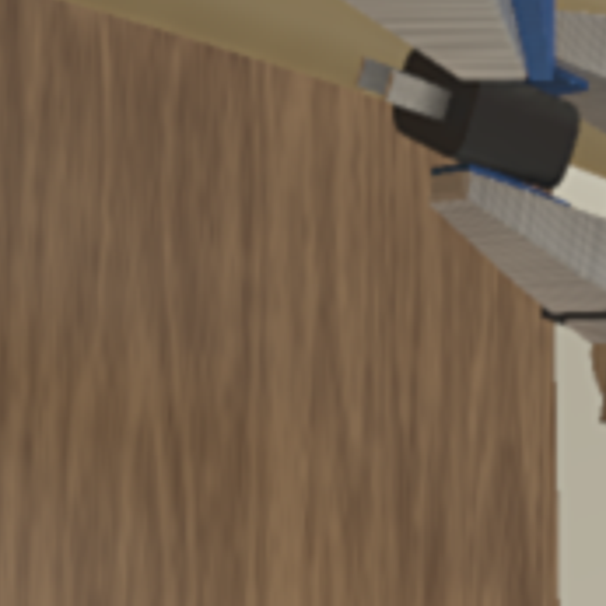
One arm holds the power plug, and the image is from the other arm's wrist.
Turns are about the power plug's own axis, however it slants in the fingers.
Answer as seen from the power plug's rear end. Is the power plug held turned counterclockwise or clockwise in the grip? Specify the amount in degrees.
20 degrees counterclockwise
